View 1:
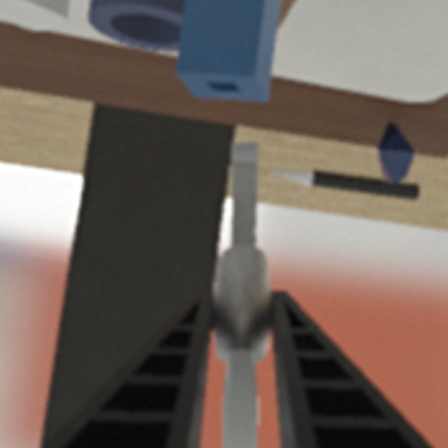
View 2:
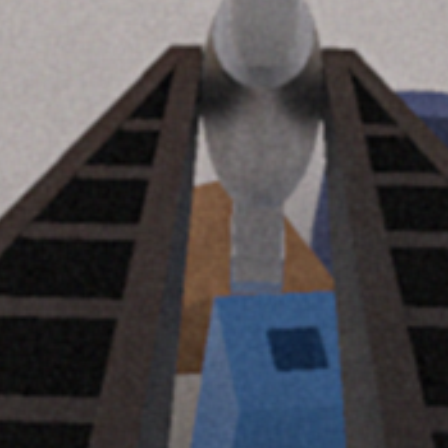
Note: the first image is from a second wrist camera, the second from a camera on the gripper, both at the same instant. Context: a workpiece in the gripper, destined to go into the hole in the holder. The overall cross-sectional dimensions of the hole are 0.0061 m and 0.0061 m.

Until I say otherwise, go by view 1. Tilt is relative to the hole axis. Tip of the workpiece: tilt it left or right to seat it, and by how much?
Right by 5°
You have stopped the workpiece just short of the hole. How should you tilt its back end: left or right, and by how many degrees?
Left, 5°
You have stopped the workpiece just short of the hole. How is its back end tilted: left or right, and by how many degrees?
Right, 5°
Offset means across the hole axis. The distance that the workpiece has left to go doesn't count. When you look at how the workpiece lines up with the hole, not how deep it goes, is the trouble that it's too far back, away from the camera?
No
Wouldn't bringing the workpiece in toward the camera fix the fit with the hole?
No
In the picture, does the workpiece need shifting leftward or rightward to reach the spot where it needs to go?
It needs shifting leftward.
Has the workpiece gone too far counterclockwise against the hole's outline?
No
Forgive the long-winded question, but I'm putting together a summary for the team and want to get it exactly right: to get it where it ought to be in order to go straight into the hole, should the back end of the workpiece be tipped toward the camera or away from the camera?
Away
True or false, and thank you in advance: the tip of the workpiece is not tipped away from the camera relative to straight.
False
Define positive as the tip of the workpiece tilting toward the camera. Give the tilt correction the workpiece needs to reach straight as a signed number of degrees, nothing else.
16
